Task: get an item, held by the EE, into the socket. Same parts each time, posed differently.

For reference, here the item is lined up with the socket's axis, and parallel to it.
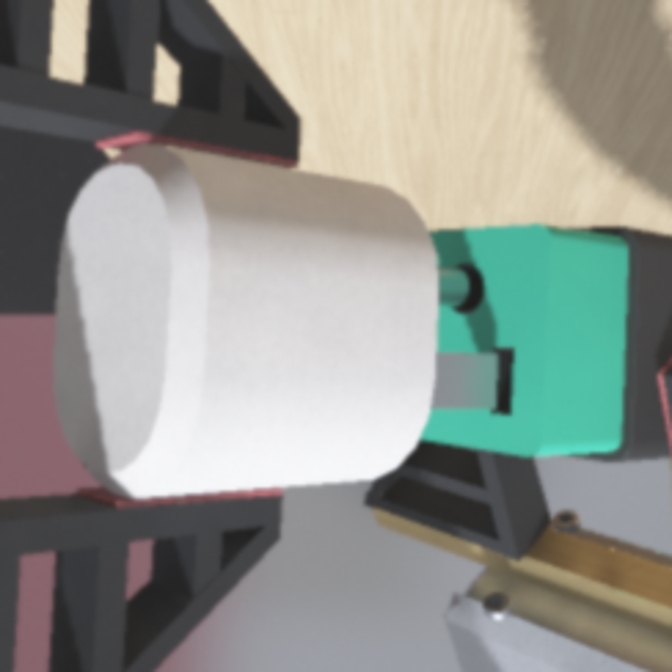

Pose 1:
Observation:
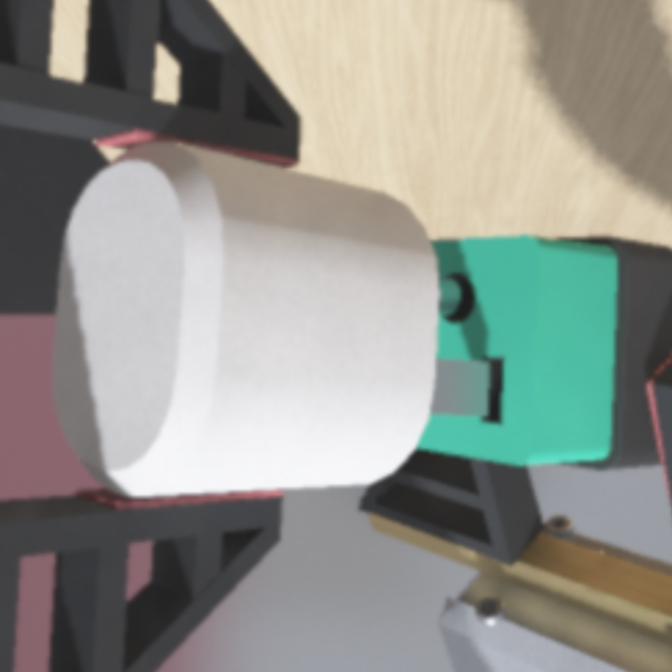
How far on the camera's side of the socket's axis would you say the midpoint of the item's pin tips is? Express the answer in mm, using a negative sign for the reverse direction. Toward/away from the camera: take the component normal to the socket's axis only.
0.2
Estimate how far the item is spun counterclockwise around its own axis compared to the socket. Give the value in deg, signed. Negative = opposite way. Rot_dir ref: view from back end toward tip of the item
1
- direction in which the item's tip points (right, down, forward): [0.75, 0.09, 0.66]

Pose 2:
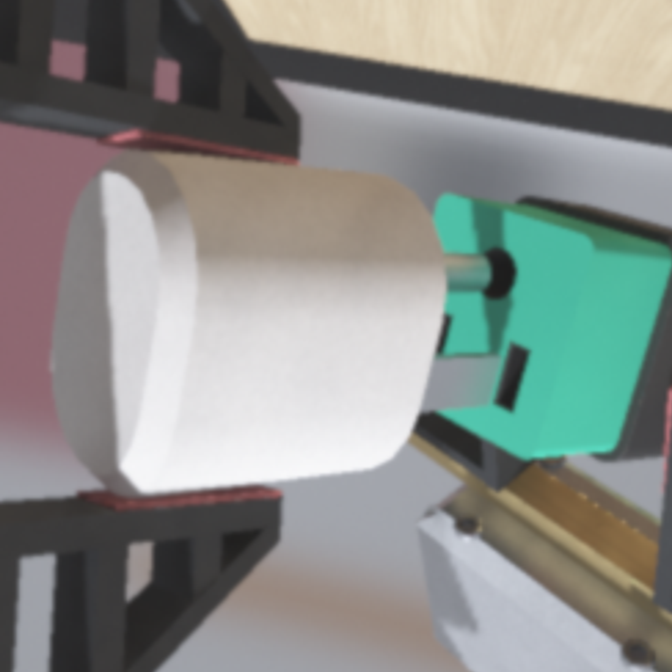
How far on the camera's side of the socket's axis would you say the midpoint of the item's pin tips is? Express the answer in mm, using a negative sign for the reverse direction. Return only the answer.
-0.4
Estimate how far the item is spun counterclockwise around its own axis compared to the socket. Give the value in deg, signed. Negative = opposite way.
-2
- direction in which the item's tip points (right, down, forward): [0.82, 0.01, 0.57]

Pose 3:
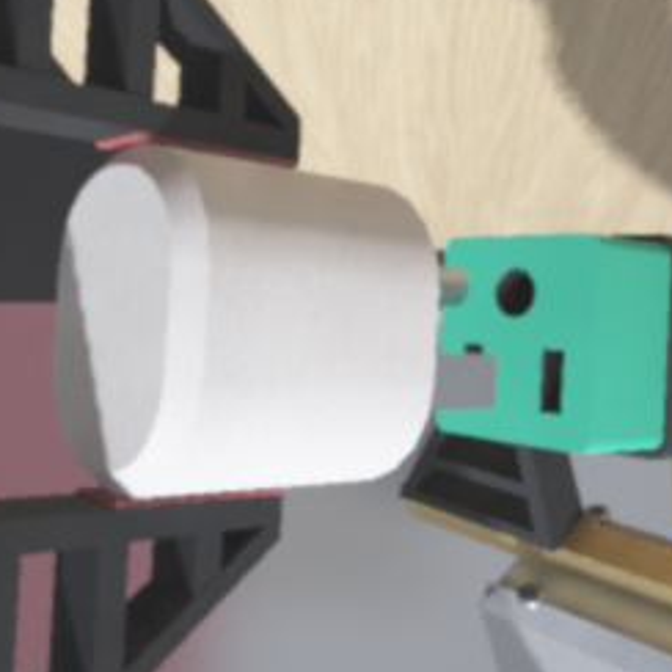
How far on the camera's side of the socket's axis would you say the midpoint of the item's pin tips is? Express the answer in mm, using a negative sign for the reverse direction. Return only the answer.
0.0
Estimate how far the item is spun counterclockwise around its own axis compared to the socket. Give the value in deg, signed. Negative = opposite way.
0
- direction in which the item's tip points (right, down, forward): [0.78, 0.06, 0.62]

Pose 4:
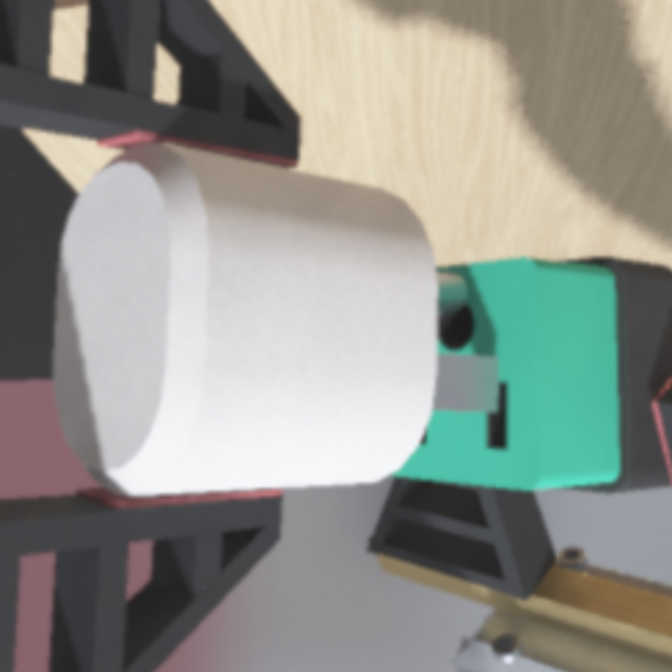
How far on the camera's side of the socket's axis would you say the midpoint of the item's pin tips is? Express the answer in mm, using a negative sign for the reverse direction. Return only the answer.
0.9
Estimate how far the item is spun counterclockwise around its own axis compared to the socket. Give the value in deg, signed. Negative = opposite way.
-1
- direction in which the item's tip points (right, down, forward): [0.78, 0.08, 0.62]

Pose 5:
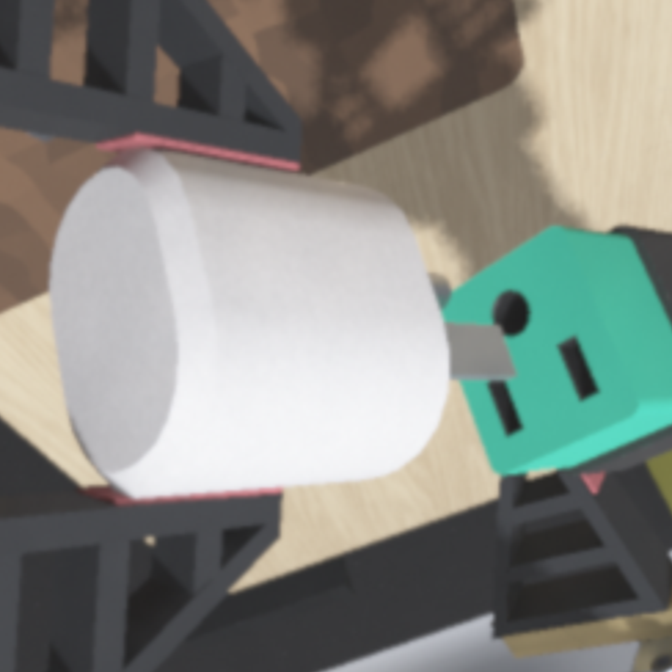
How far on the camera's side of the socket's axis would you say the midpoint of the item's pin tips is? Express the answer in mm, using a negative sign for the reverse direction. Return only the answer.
1.4
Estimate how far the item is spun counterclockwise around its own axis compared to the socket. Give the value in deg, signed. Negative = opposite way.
-1
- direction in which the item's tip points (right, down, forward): [0.78, 0.06, 0.62]

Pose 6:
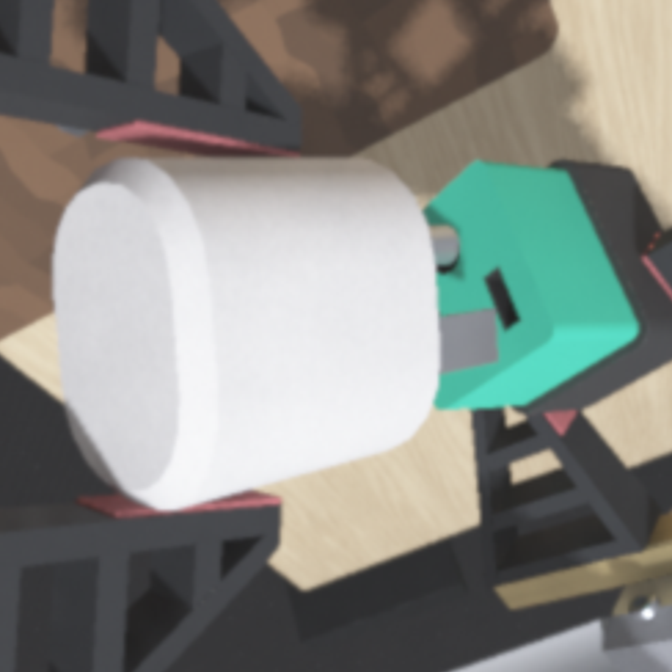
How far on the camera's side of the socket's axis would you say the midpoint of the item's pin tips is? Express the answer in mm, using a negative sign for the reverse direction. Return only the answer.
8.7
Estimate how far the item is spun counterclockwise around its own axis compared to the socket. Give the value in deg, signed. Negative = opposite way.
-29
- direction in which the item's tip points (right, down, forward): [0.76, -0.09, 0.64]

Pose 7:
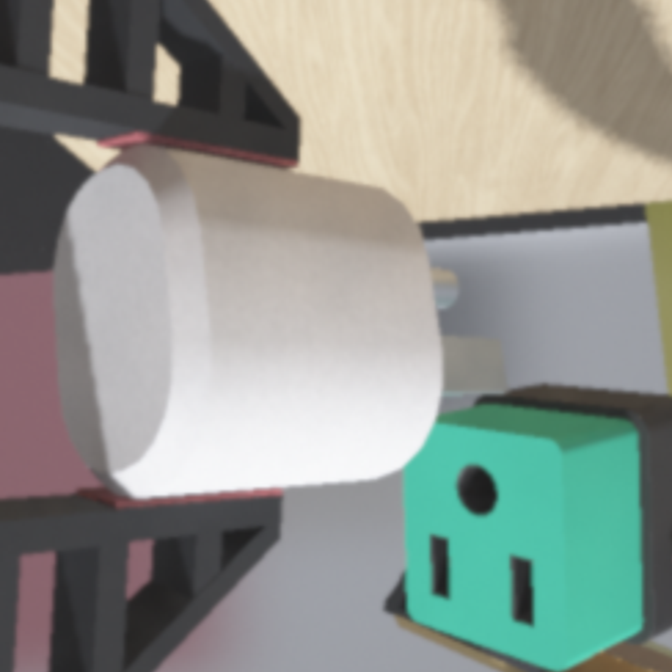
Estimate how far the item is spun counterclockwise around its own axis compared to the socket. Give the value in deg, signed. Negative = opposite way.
15
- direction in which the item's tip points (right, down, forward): [0.78, 0.06, 0.62]
